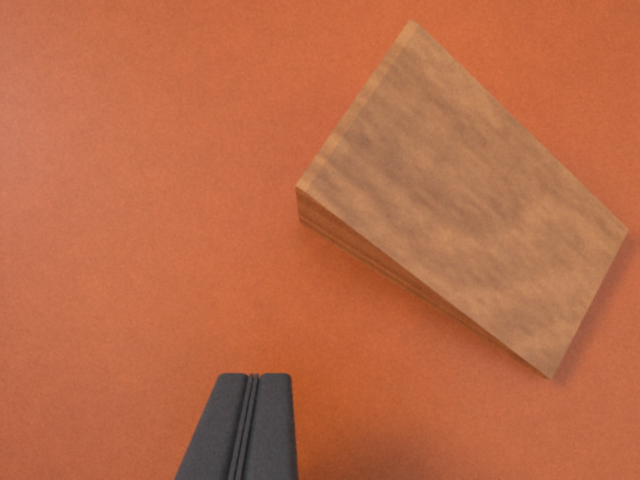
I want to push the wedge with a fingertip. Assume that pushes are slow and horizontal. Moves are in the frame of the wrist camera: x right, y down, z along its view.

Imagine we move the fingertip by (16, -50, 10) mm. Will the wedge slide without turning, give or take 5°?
No.
